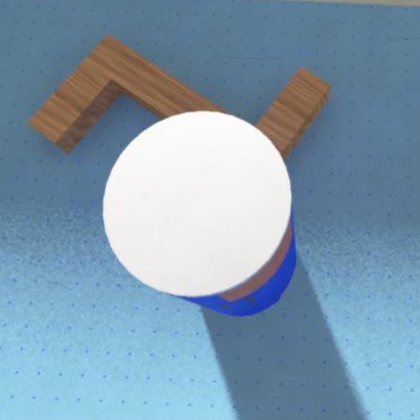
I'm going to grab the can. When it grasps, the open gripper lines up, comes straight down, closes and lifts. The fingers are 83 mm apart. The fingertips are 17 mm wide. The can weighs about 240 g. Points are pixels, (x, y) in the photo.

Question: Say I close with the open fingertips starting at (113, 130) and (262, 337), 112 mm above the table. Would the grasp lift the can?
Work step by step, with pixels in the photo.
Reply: Way in: clear.
The fingers overlap it by 22 mm from their tips.
Width at the pads: 52 mm
Once gripped, the pads press on it head-on.
Weight: about 240 g
Center of mass: (226, 237), 9 mm horizontally from the middle of where it's gripped
The pads can hold that.
Answer: Yes.
